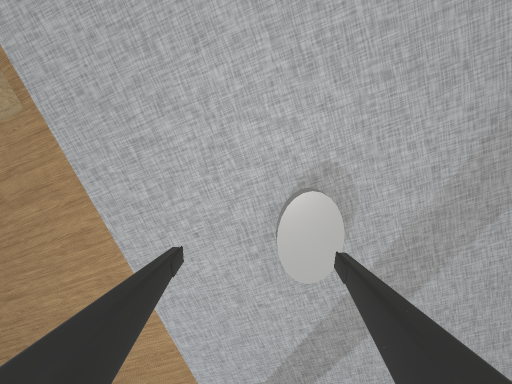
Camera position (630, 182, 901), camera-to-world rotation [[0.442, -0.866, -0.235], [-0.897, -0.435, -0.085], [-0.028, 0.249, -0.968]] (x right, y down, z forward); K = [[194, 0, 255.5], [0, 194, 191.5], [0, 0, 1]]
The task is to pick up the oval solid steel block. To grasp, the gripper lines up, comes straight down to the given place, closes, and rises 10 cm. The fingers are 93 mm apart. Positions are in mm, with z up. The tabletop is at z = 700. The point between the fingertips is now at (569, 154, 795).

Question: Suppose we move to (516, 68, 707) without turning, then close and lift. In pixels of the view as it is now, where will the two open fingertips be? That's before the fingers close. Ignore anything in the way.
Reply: (265, 276) and (346, 279)

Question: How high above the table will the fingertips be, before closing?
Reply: 7 mm

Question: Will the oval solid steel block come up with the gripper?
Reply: No

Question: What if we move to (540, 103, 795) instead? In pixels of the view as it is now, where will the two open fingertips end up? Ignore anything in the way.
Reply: (238, 317) and (377, 323)

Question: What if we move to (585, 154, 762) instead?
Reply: (208, 212) and (330, 216)

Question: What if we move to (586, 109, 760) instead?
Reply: (260, 234) and (379, 238)

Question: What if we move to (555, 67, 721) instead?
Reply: (282, 258) and (372, 261)

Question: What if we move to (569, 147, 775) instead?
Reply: (203, 242) and (332, 246)

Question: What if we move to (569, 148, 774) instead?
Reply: (202, 239) and (330, 244)

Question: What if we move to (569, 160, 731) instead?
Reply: (204, 213) and (303, 216)

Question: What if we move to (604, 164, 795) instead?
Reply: (188, 196) and (352, 201)
